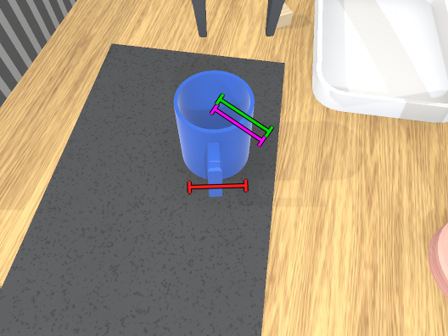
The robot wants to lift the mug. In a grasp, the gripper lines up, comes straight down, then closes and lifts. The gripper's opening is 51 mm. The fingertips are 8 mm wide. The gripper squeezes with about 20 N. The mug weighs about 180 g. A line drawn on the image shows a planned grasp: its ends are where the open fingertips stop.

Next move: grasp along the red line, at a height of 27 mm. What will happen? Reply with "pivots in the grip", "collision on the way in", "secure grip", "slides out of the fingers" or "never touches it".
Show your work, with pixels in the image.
Open fingertips: (189, 187) and (245, 185)
Way in: clear.
The fingers overlap it by 42 mm from their tips.
Width at the pads: 11 mm
Once gripped, the pads press on it head-on.
Weight: about 180 g
Center of mass: (215, 136), 49 mm horizontally from the middle of where it's gripped
The pads can hold that.
Answer: secure grip
